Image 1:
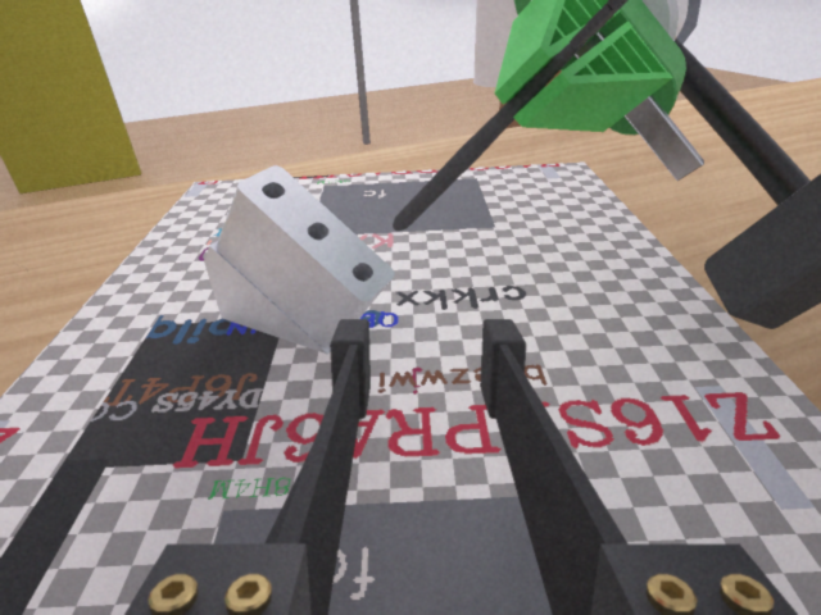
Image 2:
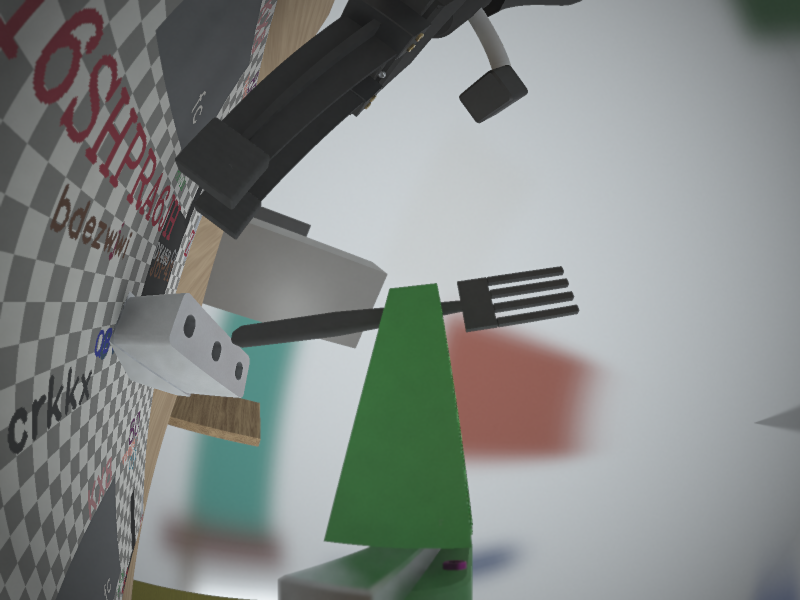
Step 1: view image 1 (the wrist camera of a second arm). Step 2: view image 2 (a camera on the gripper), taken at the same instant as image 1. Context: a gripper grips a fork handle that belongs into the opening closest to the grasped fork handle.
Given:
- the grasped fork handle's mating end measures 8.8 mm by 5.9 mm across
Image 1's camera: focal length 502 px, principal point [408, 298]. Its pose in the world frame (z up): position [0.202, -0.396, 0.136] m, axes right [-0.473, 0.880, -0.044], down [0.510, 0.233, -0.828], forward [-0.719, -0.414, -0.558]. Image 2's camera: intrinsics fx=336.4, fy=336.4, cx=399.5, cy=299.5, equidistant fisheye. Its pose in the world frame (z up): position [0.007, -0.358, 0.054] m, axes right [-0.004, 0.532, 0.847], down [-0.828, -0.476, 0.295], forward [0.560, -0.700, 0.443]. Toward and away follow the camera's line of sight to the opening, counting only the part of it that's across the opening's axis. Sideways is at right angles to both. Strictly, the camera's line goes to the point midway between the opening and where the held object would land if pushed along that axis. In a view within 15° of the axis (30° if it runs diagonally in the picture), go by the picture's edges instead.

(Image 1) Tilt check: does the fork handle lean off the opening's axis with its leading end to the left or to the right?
left

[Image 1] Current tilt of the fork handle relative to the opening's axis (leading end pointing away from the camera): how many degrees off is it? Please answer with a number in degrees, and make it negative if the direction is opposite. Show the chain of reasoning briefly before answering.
If it were straight, the fork handle would be seen about 52° from end-on
It's seen about 48° from end-on
Its back end leans 52 - 48 = 4° nearer to the camera, so its leading end points further from the camera
Answer: 4

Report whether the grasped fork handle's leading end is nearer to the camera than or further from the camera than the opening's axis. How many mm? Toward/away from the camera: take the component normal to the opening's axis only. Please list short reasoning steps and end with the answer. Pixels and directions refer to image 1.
Image 1: leading end at [397, 226], opening at [362, 271]
Image 2: leading end at [234, 337], opening at [189, 326]
Let g be the gap along the axis, d the offset away from image 1's camera, and s the offset to the right in image 1
s ≈ 0.4 mm
In image 1 it looks 20.7 mm out along the axis: 0.71 g + 0.71 d = 20.7
In image 2 it looks 17.4 mm out along the axis: 0.78 g - 0.23 d - 0.58 s = 17.4
Solving: g = 24.1 mm, d = 5.1 mm
Answer: further, 5.1 mm

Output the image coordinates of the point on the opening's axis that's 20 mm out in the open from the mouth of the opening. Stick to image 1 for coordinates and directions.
[386, 240]

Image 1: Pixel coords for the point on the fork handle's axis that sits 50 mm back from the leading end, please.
[488, 133]

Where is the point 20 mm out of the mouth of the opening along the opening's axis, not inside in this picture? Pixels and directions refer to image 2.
[227, 325]

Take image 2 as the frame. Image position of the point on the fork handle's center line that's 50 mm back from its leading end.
[358, 320]

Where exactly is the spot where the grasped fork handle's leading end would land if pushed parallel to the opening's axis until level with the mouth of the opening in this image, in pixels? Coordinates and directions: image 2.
[186, 337]

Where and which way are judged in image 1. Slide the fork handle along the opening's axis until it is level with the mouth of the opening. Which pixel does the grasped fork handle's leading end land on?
[369, 265]
